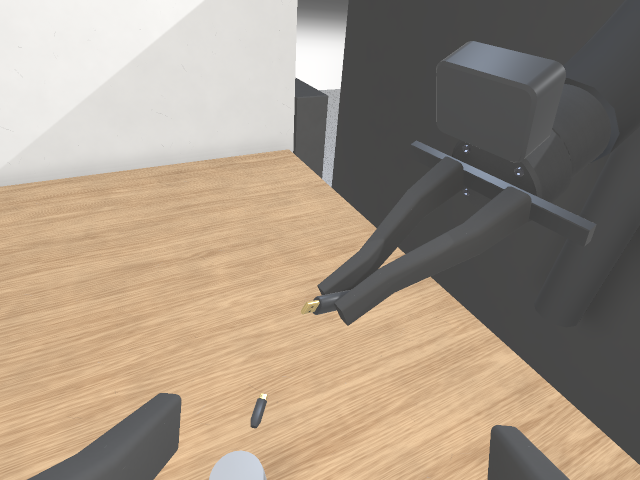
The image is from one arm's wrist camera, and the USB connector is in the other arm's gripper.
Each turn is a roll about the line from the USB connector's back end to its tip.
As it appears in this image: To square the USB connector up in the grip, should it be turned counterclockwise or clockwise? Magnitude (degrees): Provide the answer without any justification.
15° counterclockwise
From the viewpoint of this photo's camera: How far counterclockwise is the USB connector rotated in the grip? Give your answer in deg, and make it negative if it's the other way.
-15
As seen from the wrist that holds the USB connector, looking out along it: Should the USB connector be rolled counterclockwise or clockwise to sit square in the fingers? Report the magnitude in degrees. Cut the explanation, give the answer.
15° clockwise
